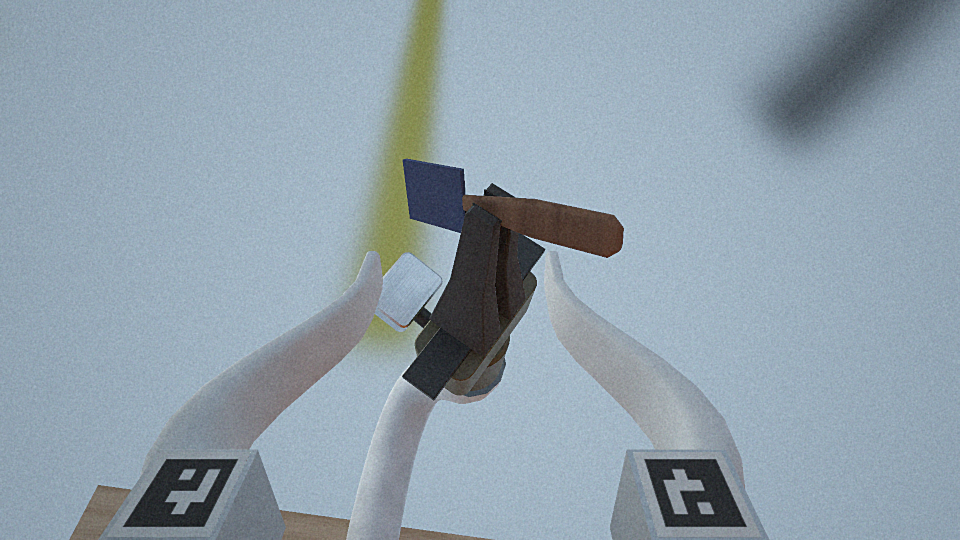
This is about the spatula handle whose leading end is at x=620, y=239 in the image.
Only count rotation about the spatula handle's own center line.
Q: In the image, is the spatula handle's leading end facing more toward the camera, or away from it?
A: toward
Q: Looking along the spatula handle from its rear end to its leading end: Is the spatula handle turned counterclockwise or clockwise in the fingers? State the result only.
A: counterclockwise
